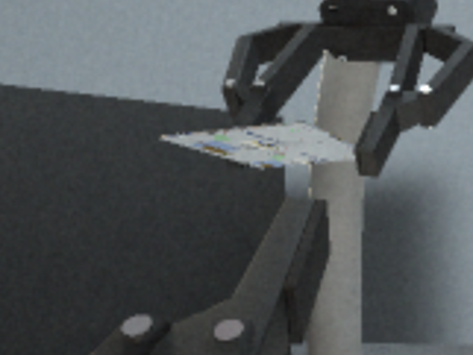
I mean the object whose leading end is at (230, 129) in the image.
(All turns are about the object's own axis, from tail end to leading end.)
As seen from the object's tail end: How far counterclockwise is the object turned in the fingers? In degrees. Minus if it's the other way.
-8
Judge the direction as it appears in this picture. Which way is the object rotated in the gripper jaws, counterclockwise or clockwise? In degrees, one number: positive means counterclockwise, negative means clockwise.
8
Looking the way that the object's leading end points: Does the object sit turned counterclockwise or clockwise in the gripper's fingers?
clockwise
